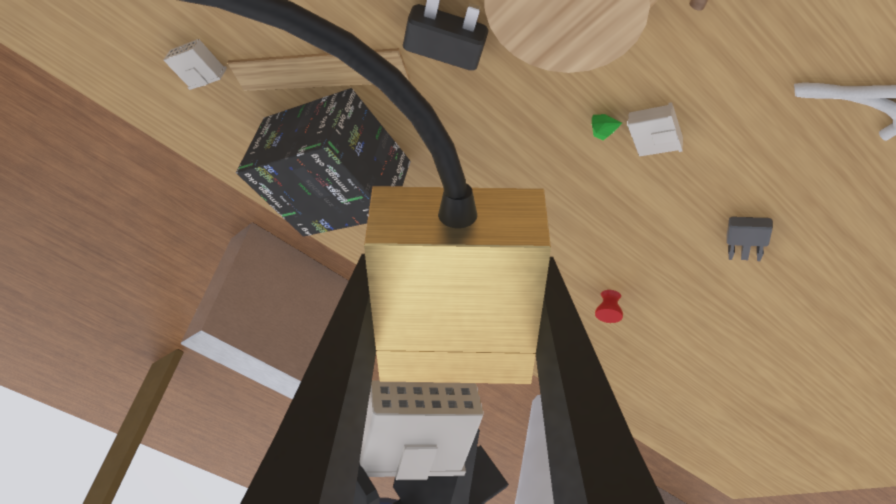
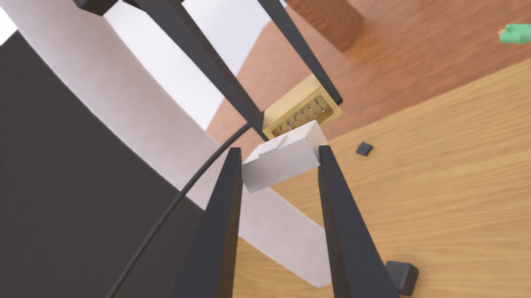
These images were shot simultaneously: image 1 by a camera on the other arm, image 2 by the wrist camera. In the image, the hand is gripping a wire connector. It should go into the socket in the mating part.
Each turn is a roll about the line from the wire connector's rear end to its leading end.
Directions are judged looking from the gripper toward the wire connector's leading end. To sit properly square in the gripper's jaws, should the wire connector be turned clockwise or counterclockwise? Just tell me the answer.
clockwise

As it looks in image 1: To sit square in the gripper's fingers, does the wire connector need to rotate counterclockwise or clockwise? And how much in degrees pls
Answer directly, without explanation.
counterclockwise, 28°
